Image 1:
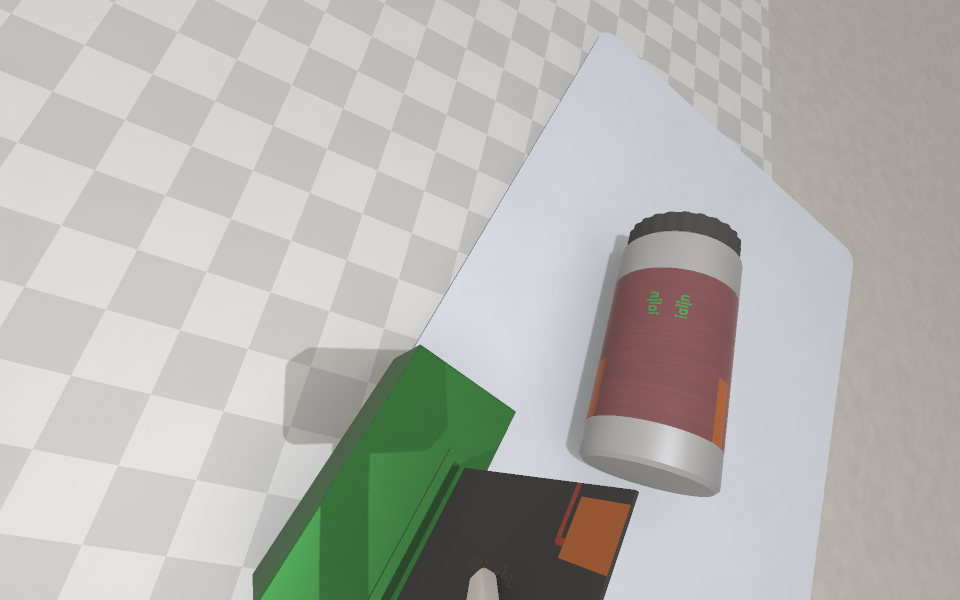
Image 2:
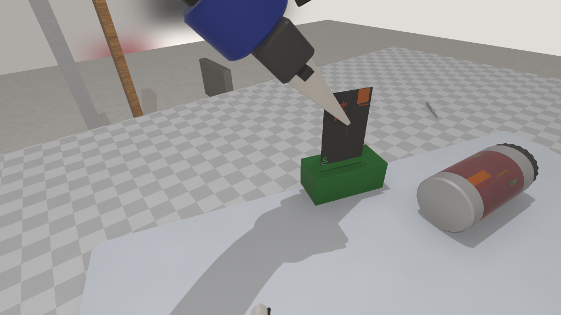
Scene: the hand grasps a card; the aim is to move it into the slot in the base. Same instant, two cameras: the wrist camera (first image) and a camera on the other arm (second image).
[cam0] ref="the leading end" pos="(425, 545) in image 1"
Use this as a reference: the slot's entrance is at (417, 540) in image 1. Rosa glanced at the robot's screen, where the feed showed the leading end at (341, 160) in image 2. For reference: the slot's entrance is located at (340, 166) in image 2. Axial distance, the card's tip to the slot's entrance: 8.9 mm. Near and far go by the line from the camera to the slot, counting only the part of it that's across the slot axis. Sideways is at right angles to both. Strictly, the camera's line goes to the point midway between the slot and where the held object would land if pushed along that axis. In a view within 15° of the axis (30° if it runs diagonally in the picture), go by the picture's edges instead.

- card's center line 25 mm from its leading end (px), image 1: (454, 562)
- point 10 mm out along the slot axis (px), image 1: (426, 546)
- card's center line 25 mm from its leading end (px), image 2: (343, 142)
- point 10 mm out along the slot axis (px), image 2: (341, 159)
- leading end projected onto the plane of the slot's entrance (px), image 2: (340, 166)
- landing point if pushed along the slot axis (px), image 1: (417, 540)
